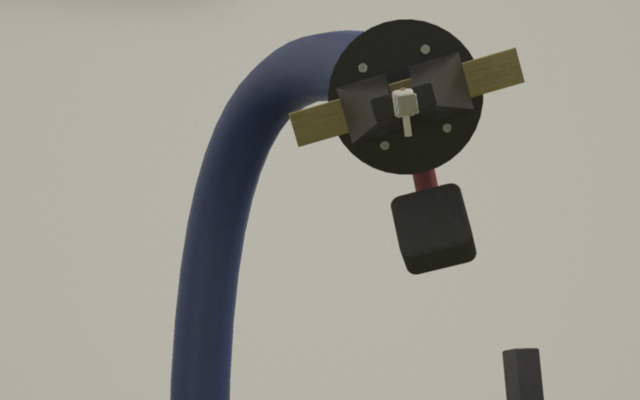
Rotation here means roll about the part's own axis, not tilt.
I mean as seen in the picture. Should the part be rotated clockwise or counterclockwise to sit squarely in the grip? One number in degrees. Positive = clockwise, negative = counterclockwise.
-8.0
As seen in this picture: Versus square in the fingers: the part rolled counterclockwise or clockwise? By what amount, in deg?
Clockwise, 8.0°
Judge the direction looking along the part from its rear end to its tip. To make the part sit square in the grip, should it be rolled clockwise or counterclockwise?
Clockwise
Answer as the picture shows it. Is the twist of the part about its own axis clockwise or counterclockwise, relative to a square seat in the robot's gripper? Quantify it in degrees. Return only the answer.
Clockwise, 8.0°
